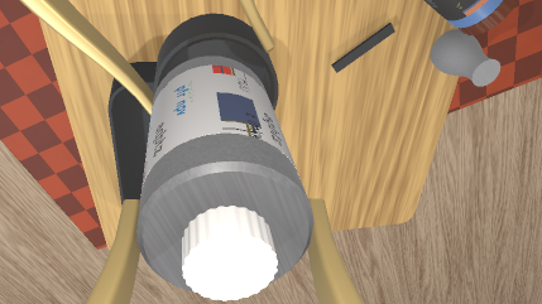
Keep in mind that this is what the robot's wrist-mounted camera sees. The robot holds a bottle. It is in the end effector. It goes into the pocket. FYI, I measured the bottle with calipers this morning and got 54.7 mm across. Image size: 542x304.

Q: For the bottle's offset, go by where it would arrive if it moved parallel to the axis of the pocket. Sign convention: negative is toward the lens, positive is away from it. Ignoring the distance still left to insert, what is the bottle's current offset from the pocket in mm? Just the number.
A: -3.1
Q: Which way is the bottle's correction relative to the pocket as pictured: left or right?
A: Right
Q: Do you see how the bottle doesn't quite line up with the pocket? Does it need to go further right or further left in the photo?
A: It needs to go further right.
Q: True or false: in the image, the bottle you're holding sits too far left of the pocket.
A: True
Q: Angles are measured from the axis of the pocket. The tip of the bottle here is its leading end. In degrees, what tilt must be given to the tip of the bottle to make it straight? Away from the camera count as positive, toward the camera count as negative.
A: -2.3°
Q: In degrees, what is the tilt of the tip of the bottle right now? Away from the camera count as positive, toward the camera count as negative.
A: +2.3°
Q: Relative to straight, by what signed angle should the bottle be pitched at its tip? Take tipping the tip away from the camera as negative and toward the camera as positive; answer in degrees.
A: +2.3°
